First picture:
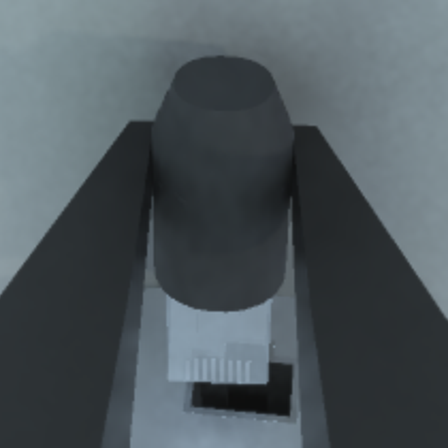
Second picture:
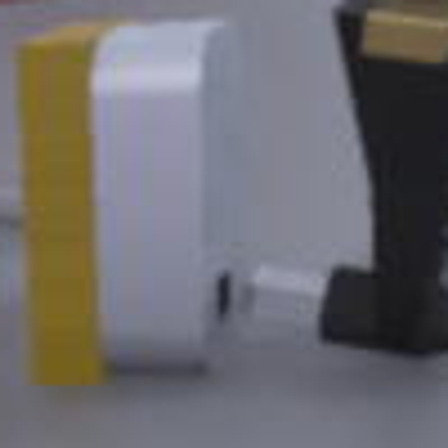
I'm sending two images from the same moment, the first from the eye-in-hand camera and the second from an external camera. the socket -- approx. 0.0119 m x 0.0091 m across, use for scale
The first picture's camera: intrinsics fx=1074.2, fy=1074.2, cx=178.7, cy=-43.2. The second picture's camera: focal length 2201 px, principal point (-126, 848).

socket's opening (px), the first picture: (242, 385)
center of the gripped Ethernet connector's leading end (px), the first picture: (217, 361)
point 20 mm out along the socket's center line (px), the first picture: (238, 283)
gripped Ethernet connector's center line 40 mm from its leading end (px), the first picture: (223, 84)
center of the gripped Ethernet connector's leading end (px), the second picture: (250, 290)
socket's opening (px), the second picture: (223, 294)
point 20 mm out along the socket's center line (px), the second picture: (328, 293)
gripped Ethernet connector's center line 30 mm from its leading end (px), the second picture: (405, 315)
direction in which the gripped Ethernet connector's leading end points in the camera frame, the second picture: [-0.93, -0.23, 0.29]
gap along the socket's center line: 4.6 mm
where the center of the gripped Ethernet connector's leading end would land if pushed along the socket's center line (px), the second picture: (226, 291)
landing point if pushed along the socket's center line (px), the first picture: (218, 383)
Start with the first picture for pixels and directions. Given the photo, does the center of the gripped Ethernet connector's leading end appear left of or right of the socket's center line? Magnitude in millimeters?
left, 2.9 mm
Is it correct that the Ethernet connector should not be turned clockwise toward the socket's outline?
No
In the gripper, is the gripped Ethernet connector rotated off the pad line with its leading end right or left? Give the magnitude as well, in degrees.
0 deg
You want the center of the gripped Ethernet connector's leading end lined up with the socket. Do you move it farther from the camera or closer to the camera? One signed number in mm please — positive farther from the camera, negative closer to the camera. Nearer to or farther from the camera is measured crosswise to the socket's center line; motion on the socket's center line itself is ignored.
-0.4
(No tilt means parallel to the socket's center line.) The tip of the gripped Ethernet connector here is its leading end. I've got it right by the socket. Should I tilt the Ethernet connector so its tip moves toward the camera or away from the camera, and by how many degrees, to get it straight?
Tip away from the camera, 9°
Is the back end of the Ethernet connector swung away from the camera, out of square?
Yes
